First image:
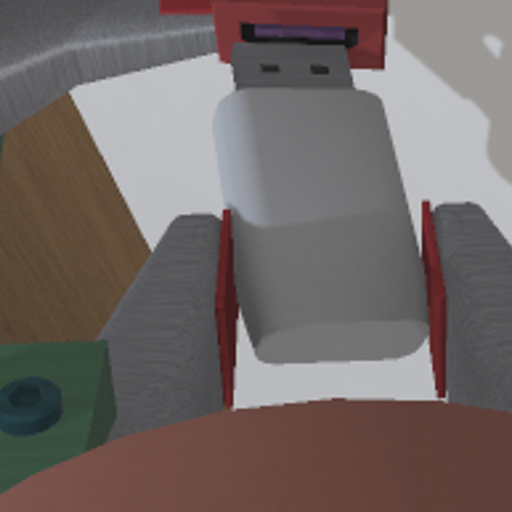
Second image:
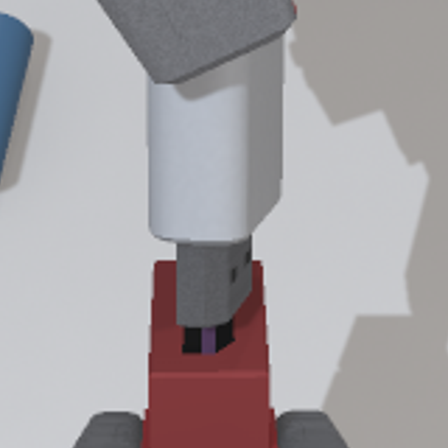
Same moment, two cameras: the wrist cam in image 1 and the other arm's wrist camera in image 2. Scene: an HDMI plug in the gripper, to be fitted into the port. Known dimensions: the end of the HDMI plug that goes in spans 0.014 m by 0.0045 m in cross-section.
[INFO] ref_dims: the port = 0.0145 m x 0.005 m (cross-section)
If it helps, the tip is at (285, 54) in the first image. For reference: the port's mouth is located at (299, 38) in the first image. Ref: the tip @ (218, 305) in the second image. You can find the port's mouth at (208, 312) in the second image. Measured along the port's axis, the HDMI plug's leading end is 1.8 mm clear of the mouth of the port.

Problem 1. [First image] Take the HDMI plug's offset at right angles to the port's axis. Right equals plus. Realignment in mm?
1 mm
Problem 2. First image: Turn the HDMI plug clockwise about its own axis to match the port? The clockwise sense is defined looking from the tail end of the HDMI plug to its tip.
no
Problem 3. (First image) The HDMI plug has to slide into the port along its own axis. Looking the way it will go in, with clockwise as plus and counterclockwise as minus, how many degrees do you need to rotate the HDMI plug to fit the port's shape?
-15°
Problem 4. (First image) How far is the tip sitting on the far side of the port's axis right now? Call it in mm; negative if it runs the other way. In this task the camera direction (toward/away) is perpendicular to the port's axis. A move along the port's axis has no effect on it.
1
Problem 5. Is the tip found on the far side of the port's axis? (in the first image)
yes
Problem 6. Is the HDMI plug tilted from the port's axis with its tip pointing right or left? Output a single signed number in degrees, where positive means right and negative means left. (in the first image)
-14
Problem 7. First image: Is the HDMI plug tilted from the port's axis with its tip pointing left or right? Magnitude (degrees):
14° left
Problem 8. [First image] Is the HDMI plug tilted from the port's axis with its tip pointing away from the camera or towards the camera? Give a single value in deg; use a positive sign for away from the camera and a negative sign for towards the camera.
1
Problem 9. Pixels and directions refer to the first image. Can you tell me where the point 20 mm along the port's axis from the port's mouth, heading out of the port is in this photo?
(283, 171)
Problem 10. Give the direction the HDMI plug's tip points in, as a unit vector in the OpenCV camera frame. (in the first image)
[-0.16, -0.78, 0.60]
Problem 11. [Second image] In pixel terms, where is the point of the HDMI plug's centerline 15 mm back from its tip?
(218, 156)
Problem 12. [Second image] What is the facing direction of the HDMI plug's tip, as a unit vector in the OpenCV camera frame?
[0.01, 0.94, 0.33]
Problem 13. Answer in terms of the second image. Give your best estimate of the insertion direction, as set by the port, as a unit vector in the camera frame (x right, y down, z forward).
[0.02, 0.83, 0.55]
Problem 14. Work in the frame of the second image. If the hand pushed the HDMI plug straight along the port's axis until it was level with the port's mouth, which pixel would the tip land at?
(218, 321)
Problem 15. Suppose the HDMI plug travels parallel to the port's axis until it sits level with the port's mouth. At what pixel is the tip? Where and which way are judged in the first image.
(287, 43)
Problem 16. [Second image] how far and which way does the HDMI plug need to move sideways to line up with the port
1 mm left
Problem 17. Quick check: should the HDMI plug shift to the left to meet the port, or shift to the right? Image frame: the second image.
It should shift to the left.
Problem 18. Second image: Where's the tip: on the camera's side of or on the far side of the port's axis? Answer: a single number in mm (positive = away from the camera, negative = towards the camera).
-2
